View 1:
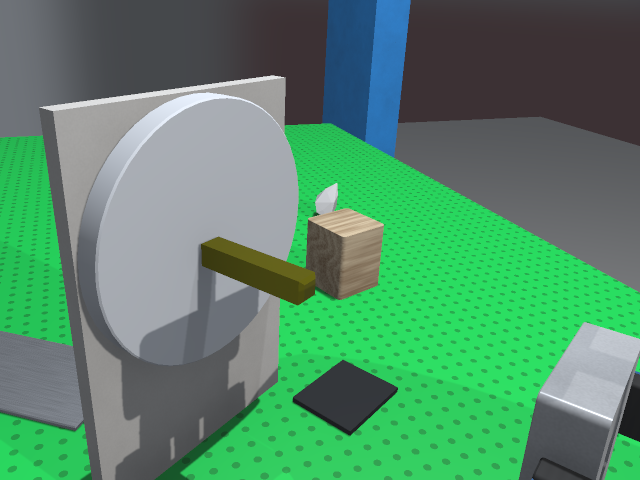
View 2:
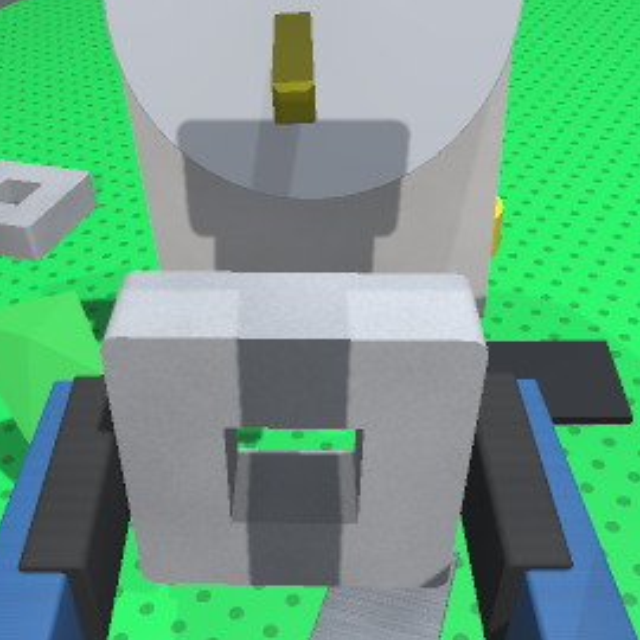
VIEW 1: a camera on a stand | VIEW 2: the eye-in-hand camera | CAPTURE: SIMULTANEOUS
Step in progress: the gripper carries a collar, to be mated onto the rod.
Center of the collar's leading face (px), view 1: [546, 427]
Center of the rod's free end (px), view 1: [309, 290]
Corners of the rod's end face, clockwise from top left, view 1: [304, 285], [315, 278], [314, 294], [304, 301]
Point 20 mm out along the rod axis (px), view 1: [356, 308]
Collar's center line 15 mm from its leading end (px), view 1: [601, 450]
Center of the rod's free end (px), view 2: [294, 106]
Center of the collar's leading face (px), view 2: [296, 406]
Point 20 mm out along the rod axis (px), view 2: [294, 144]
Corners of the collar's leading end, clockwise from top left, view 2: [120, 269], [473, 273], [436, 514], [157, 510]
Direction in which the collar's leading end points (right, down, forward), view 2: [0.02, -0.64, 0.77]
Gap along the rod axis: 87.0 mm
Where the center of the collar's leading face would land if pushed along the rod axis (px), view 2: [294, 164]
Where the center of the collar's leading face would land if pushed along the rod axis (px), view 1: [307, 324]
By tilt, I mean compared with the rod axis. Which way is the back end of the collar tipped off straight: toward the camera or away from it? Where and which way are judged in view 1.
The back end is tipped toward the camera.
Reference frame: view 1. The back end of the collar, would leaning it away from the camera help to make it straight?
Yes
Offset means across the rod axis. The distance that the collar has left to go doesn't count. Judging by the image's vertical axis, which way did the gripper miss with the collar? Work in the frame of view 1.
Down
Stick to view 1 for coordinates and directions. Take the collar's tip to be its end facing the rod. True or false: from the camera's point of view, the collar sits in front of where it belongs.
False
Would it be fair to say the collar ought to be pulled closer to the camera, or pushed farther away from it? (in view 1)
pulled
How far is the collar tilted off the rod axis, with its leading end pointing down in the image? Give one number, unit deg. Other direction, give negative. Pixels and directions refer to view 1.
1
